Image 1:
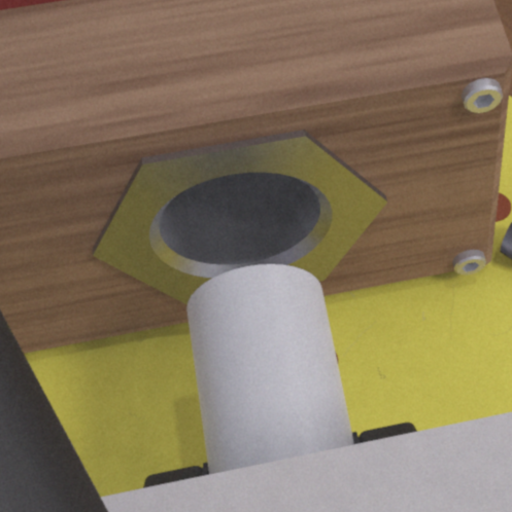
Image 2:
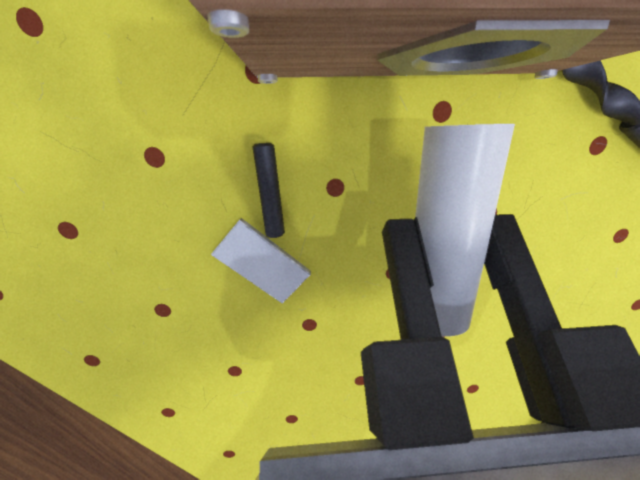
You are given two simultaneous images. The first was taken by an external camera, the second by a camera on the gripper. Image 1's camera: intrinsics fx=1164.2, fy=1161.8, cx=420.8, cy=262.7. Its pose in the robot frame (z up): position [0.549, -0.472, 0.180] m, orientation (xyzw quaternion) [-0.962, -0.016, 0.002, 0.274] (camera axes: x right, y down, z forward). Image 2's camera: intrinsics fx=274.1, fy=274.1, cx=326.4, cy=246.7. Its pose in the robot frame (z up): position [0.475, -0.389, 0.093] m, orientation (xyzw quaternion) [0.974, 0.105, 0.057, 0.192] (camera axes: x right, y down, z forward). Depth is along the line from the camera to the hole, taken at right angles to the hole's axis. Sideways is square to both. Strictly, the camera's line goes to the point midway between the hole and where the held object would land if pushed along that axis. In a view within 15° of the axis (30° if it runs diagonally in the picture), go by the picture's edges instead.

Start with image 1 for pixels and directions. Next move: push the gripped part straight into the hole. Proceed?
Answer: Yes. It's lined up and straight, so guide it straight in.

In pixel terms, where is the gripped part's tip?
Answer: [255, 301]

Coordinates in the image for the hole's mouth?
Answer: [242, 228]

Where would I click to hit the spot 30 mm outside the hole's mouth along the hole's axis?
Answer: [268, 379]

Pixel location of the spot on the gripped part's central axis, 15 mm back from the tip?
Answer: [269, 381]

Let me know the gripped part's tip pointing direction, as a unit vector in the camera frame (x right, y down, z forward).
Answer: [-0.22, -0.83, 0.51]

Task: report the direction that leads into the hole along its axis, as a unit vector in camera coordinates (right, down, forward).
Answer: [-0.22, -0.83, 0.51]

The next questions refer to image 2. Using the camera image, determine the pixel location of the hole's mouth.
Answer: [474, 58]

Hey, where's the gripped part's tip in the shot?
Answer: [467, 125]

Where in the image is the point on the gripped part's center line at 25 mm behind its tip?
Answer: [453, 211]

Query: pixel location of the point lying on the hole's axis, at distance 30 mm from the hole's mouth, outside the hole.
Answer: [456, 175]

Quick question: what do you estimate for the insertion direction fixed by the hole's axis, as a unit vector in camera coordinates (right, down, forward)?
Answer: [-0.02, -0.92, -0.39]

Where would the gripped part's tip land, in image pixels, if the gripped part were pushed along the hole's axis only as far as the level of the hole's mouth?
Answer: [477, 57]

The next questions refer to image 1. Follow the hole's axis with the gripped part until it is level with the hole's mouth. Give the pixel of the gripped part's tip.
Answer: [241, 223]
